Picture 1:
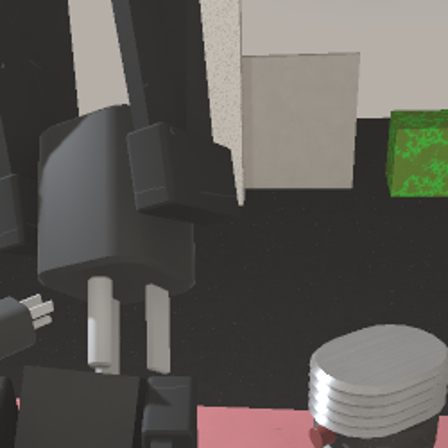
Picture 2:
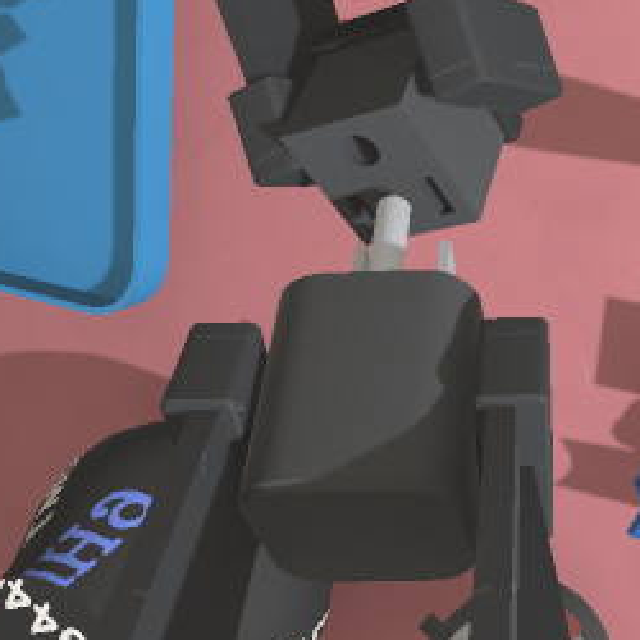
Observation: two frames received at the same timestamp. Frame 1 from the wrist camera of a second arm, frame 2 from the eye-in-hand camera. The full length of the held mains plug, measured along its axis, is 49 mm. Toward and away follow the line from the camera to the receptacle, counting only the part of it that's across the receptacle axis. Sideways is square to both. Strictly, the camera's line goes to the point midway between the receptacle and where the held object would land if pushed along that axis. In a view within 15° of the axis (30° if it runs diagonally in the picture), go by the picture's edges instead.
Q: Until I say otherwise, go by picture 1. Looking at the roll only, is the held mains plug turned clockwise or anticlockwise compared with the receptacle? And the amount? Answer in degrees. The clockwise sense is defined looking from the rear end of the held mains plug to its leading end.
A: clockwise, 22 deg
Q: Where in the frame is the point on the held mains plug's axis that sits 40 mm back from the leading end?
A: [117, 183]
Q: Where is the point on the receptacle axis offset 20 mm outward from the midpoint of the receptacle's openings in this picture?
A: [111, 271]
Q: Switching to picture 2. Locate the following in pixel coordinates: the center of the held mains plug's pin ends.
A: [401, 231]
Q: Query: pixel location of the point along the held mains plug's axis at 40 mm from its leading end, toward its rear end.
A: [372, 470]
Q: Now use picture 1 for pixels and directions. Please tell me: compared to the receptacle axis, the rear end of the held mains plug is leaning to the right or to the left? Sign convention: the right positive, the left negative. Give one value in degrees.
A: -7
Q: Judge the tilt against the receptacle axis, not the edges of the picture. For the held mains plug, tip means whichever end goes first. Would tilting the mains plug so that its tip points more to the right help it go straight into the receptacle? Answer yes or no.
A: no
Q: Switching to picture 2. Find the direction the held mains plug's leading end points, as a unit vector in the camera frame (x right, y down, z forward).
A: [0.01, -0.78, 0.63]
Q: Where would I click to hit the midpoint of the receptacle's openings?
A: [381, 180]
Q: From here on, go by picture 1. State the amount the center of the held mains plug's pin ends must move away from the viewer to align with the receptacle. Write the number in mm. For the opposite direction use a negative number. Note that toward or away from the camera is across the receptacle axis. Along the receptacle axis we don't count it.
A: -8
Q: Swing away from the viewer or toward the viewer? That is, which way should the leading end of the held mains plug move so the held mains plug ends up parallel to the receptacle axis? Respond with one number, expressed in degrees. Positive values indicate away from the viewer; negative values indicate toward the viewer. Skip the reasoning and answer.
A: 7
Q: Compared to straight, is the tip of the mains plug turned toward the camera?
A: Yes
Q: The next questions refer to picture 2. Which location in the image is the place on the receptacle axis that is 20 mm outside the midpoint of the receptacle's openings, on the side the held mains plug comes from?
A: [340, 284]
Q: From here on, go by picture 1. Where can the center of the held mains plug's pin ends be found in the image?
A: [118, 371]
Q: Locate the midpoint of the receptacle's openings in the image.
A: [98, 376]
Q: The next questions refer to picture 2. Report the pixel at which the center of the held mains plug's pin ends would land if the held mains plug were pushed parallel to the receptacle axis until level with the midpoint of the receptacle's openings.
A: [404, 223]
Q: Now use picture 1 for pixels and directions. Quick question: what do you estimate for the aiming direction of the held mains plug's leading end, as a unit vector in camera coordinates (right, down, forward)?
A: [0.02, 0.98, -0.17]
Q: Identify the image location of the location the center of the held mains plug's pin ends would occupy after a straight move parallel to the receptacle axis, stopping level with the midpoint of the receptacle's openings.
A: [117, 380]
